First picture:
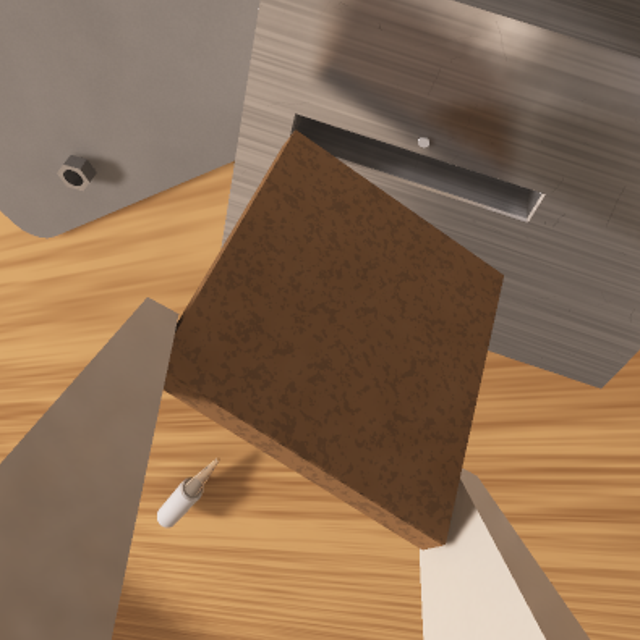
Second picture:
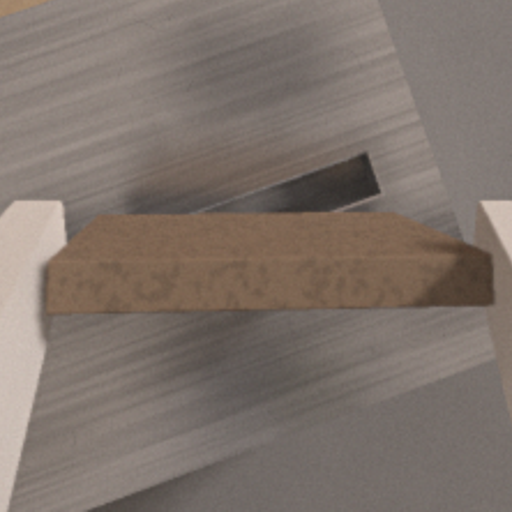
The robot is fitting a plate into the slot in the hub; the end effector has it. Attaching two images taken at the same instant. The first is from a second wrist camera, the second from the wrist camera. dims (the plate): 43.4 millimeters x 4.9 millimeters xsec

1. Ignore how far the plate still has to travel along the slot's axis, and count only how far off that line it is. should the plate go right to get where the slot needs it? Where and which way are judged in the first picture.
yes
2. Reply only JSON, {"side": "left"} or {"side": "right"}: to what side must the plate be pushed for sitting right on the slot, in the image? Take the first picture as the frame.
{"side": "right"}
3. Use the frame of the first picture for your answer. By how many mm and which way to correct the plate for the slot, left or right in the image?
1.3 mm right
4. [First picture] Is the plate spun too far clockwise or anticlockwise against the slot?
clockwise
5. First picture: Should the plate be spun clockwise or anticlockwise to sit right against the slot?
anticlockwise
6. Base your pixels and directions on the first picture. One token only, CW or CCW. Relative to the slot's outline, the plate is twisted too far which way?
CW
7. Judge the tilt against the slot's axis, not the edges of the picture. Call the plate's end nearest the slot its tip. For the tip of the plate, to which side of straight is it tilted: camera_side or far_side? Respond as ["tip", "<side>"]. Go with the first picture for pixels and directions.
["tip", "camera_side"]
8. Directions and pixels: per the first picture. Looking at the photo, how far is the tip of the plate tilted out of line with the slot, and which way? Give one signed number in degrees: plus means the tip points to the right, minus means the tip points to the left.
5°
